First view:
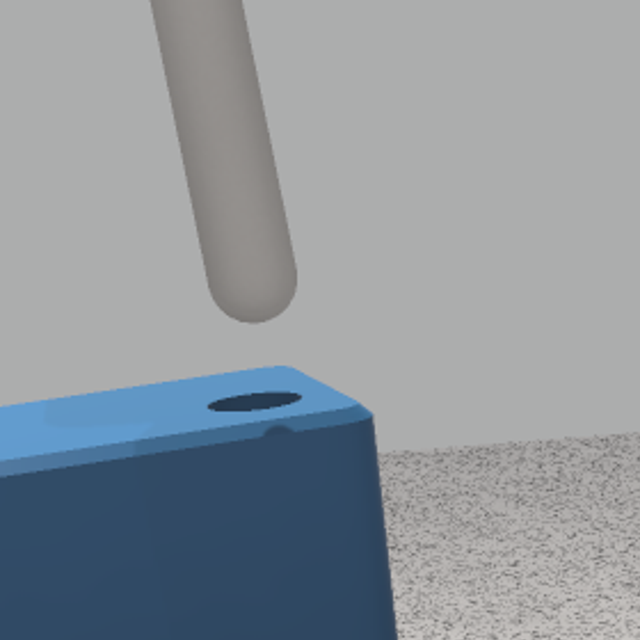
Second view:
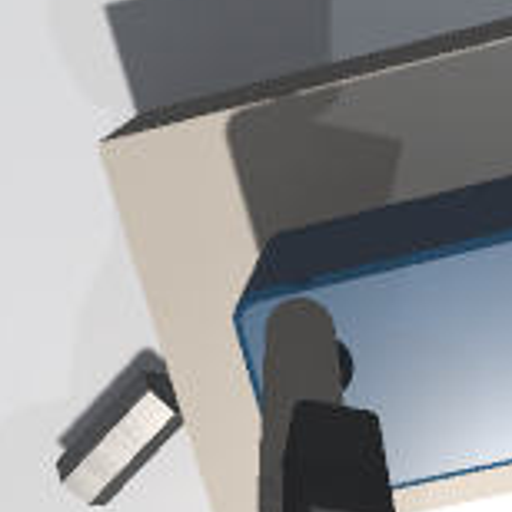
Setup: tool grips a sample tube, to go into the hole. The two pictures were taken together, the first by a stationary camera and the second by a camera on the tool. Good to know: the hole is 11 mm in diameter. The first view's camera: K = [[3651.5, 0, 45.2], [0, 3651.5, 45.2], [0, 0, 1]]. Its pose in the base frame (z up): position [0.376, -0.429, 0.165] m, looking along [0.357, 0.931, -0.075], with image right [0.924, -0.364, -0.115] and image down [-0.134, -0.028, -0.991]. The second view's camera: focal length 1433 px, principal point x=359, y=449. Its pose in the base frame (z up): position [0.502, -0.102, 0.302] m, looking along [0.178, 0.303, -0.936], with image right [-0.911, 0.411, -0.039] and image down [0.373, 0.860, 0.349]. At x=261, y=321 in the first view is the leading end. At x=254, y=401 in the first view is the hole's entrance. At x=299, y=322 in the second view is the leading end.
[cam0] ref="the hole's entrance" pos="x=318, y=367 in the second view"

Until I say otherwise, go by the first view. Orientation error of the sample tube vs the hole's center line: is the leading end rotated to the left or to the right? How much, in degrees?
5.1° right
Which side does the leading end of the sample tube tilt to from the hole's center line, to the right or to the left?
right
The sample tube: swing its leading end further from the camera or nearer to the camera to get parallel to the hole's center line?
further
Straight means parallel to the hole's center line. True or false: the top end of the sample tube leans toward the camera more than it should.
False
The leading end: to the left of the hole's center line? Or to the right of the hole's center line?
right
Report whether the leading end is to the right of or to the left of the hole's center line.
right
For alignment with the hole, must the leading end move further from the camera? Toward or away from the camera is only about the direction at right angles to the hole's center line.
yes
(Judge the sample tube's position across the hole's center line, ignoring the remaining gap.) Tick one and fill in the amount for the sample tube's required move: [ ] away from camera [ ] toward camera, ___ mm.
Away from camera, 10.2 mm
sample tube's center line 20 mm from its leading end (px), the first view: x=225, y=146
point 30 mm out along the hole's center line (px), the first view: x=225, y=143
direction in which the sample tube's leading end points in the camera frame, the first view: [0.20, 0.98, 0.04]
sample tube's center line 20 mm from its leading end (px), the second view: x=301, y=366
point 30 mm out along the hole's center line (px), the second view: x=303, y=432
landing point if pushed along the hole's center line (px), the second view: x=305, y=303
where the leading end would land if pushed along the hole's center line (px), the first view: x=272, y=416
